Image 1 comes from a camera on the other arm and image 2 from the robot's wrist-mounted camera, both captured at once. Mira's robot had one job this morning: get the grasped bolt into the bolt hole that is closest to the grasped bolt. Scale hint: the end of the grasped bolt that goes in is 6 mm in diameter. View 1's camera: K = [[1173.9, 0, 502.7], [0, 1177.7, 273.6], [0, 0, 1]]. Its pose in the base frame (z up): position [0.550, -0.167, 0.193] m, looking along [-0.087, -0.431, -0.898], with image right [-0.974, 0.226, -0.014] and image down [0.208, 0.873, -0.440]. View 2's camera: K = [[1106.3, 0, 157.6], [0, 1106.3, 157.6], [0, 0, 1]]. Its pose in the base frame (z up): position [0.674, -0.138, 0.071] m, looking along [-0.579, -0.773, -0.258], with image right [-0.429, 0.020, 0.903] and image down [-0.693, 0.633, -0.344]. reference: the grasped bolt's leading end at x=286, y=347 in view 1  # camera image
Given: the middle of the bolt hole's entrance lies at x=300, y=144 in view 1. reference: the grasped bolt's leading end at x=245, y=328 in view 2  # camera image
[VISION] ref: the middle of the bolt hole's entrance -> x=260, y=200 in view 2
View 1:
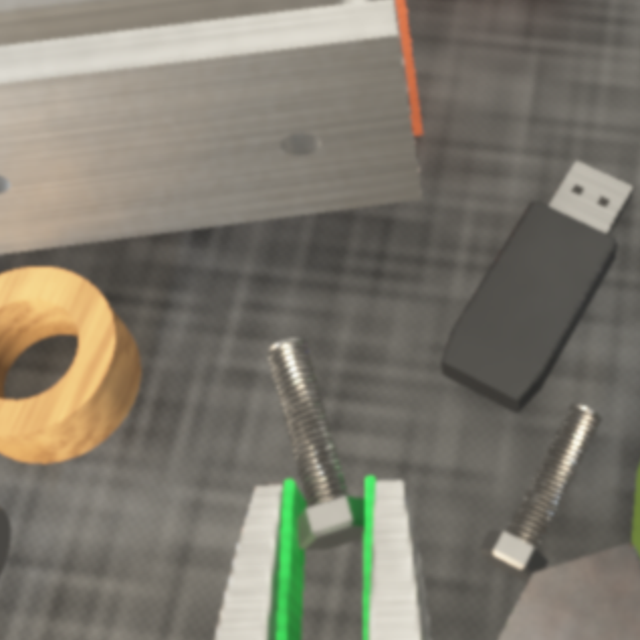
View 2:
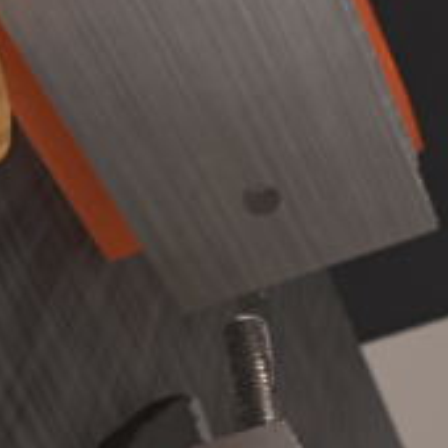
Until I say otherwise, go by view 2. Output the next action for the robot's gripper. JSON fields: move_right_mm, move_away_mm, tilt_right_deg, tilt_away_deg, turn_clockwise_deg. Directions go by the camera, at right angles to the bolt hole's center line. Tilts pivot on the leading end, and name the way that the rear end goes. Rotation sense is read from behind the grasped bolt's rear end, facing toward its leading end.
{"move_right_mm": 3.8, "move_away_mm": 3.5, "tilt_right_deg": -2, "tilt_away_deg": -10, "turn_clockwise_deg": 0}
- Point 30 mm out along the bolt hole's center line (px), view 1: x=314, y=319
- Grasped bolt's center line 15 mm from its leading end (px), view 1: x=312, y=442
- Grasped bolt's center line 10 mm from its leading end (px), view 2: x=253, y=391
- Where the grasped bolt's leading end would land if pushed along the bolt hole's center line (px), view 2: x=235, y=184
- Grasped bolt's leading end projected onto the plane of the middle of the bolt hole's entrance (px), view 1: x=274, y=156
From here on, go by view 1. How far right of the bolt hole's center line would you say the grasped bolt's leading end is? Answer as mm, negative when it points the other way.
-4
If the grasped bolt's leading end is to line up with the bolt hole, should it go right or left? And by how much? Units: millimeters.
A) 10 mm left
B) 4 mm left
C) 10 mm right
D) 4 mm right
D
